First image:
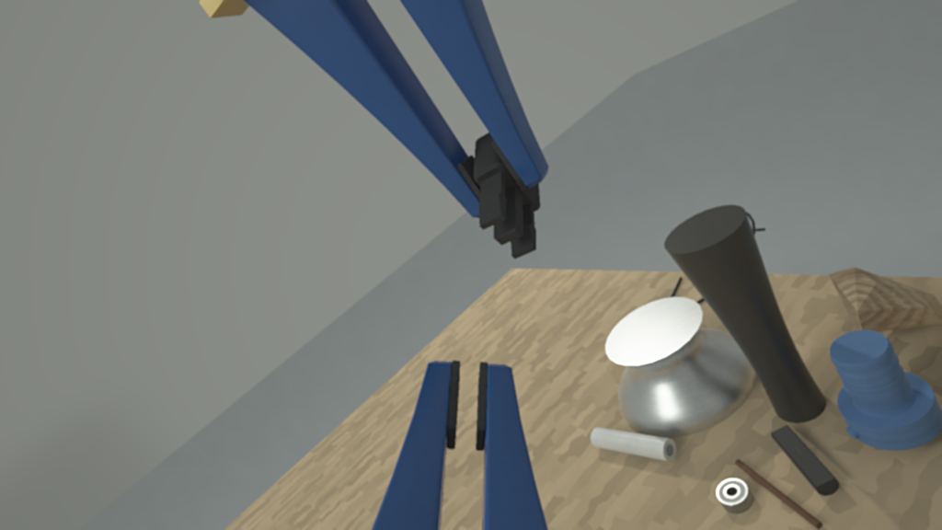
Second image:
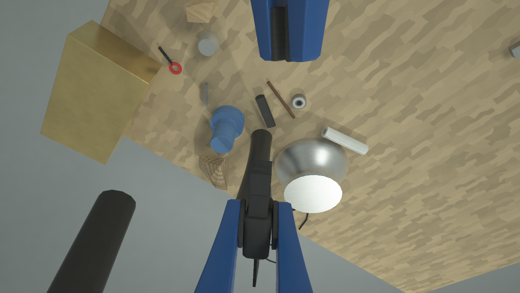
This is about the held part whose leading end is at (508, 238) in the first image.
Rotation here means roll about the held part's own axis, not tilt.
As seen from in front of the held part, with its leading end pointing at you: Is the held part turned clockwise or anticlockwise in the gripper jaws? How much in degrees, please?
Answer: 4.3° clockwise
